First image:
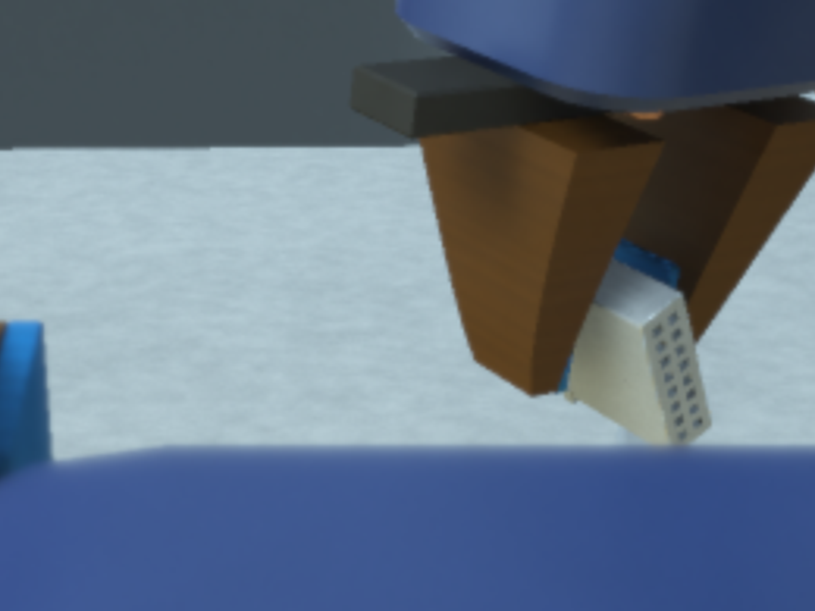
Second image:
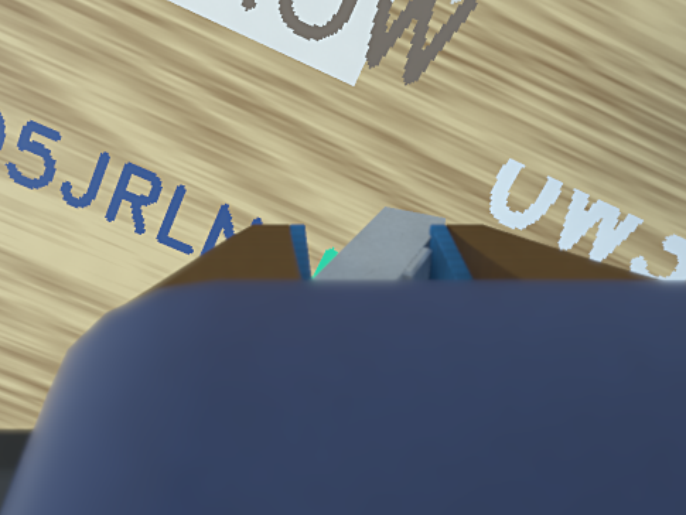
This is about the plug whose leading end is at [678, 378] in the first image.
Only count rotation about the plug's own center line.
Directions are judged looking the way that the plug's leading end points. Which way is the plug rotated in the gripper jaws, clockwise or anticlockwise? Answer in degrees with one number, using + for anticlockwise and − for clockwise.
-28.2
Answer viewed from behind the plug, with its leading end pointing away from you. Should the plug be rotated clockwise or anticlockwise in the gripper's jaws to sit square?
Anticlockwise
